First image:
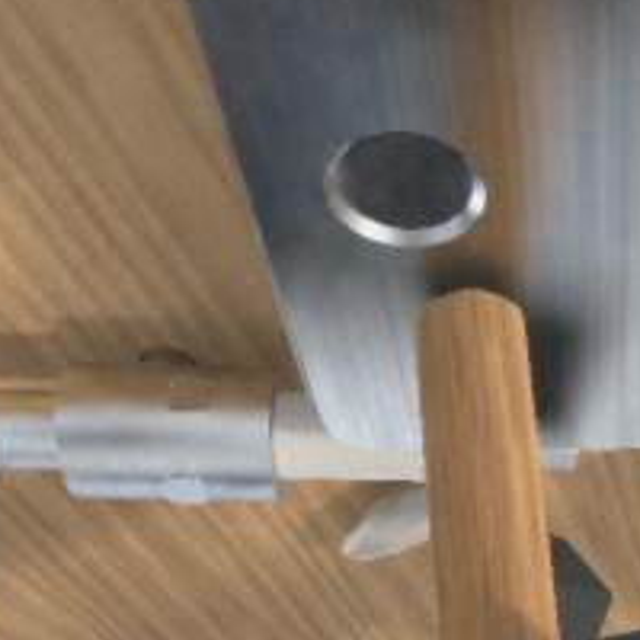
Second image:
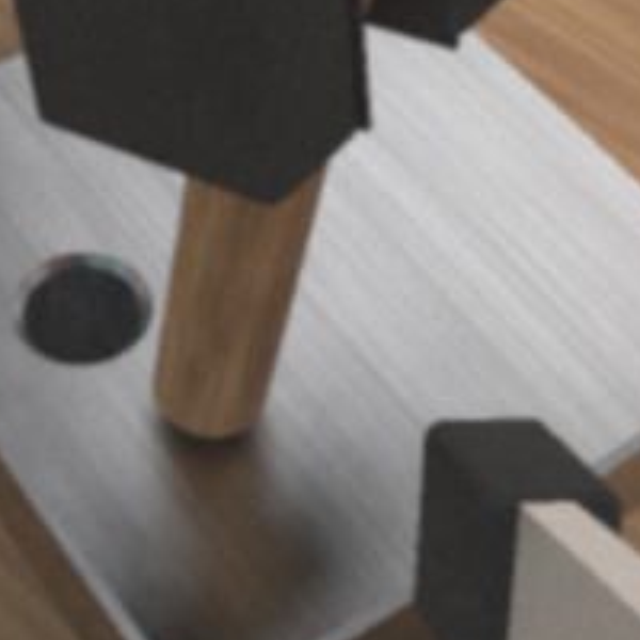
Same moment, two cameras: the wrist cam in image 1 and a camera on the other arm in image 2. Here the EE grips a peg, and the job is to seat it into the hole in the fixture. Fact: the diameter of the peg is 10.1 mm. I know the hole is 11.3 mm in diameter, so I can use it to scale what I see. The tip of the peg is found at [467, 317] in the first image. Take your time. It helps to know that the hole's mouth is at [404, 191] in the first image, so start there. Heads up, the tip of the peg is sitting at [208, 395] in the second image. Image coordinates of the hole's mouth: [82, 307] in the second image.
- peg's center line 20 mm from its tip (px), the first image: [486, 512]
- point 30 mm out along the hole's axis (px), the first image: [386, 515]
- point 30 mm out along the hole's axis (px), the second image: [65, 73]
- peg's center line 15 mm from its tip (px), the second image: [232, 285]
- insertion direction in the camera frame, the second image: [0.05, 0.65, 0.76]
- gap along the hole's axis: 1.1 mm
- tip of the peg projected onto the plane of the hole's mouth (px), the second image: [207, 402]
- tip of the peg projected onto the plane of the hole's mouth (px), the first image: [468, 307]

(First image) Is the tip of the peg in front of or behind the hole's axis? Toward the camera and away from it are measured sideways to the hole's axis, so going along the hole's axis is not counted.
behind

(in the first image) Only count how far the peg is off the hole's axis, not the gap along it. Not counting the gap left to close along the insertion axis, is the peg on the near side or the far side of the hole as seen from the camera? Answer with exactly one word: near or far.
far

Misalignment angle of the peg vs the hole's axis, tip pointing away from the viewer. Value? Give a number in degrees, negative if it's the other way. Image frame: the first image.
-1

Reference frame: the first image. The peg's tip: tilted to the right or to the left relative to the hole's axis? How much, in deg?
6° left

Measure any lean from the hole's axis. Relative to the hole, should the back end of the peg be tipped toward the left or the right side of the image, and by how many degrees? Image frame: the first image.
Toward the left side, 6 degrees
